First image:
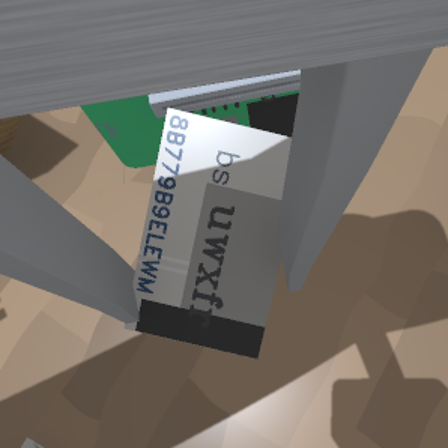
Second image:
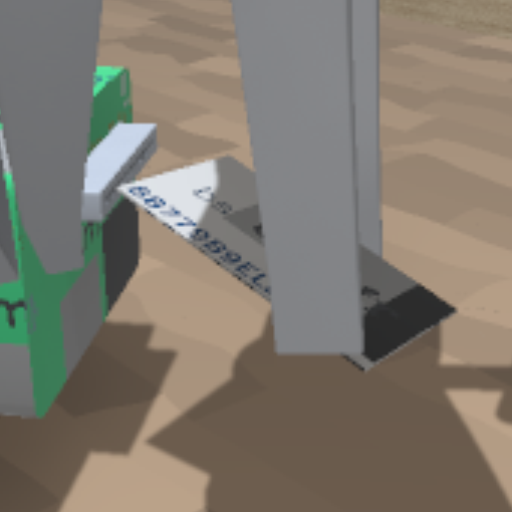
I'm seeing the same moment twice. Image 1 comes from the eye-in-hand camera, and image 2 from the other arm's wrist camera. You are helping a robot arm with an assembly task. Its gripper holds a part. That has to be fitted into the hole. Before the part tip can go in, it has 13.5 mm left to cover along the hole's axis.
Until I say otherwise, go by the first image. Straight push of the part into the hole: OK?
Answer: No. Swing the part's tail end 25° to the right and 23° nearer to the camera, pivoting on its tip. Turn it 3° anticlockwise, as seen from its tail end. Then guide it straight in.
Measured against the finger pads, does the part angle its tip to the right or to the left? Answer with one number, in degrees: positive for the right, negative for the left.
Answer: 24
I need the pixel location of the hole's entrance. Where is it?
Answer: x=232, y=95
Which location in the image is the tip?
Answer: x=239, y=124
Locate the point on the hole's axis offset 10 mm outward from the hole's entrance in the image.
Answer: x=237, y=117
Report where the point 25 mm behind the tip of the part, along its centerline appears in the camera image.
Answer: x=224, y=191
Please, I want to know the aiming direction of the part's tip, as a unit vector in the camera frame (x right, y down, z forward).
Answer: [0.23, -0.97, -0.11]
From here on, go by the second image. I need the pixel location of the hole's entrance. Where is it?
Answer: x=131, y=169
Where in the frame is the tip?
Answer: x=175, y=170
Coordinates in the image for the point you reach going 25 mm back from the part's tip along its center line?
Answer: x=239, y=215
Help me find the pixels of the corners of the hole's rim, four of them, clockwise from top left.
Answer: x=153, y=138, x=153, y=143, x=105, y=204, x=105, y=199
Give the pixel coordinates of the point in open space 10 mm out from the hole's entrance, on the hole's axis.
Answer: x=164, y=170
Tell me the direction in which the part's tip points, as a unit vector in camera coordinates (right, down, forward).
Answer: [-0.74, -0.52, 0.43]
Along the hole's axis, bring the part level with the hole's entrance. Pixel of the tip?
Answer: x=131, y=168
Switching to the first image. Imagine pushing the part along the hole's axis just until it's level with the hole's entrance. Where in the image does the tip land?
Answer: x=232, y=95
